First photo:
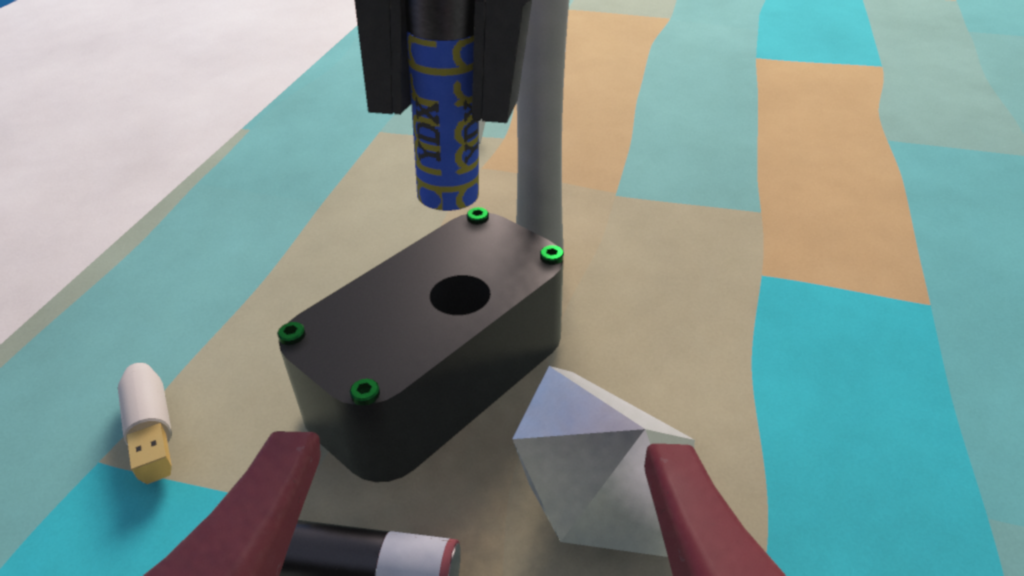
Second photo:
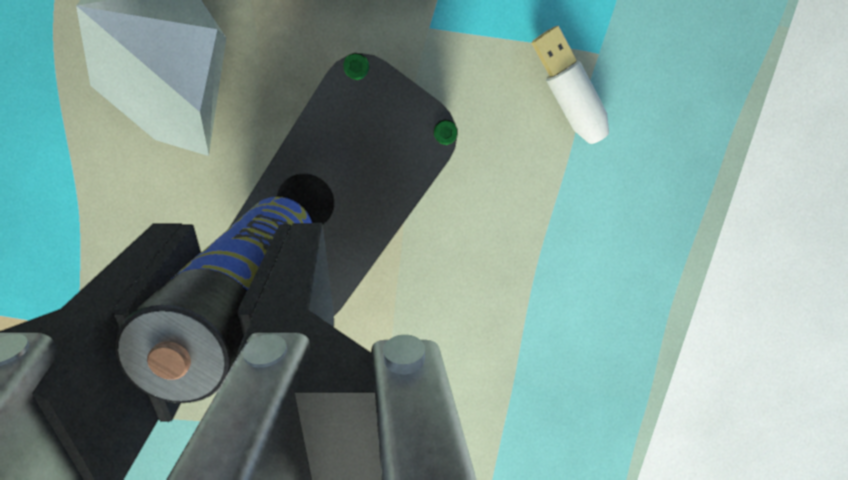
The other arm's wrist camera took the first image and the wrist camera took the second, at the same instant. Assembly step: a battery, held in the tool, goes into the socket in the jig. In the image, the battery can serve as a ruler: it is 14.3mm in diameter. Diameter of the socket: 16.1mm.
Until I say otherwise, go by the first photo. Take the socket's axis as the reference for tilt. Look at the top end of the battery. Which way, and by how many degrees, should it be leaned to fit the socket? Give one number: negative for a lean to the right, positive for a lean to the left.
+3°
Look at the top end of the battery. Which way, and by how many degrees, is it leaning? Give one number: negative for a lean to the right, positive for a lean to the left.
-3°
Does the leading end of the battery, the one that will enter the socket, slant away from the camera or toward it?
toward
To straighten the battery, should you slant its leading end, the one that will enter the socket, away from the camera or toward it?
away
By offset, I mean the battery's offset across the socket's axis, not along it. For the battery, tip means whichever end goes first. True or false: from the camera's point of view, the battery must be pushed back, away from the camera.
True
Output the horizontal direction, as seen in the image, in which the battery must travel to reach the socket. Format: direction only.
right
